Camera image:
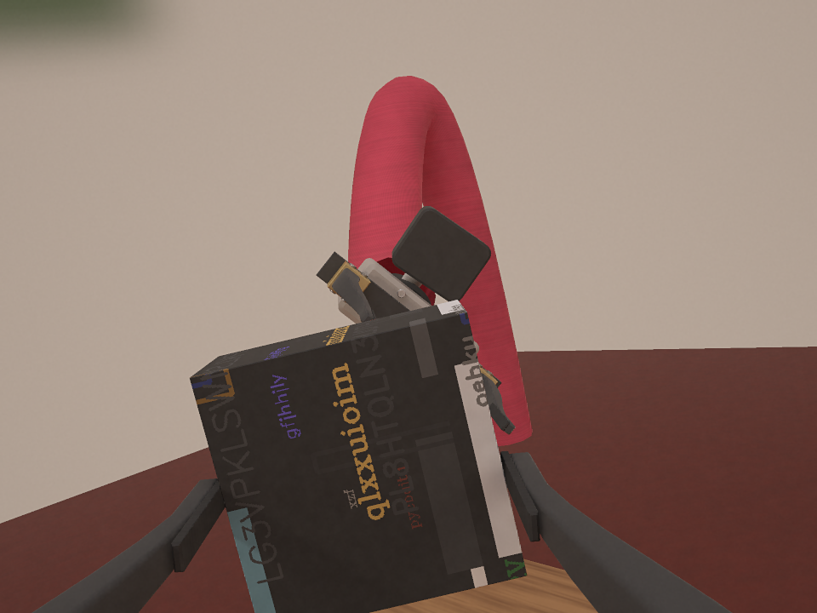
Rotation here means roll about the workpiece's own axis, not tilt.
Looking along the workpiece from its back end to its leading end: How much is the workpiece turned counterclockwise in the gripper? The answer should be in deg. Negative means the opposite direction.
9

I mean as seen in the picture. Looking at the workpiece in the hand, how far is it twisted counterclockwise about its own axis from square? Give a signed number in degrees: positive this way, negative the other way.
9

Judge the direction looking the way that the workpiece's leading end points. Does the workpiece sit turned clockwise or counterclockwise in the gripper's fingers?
Counterclockwise
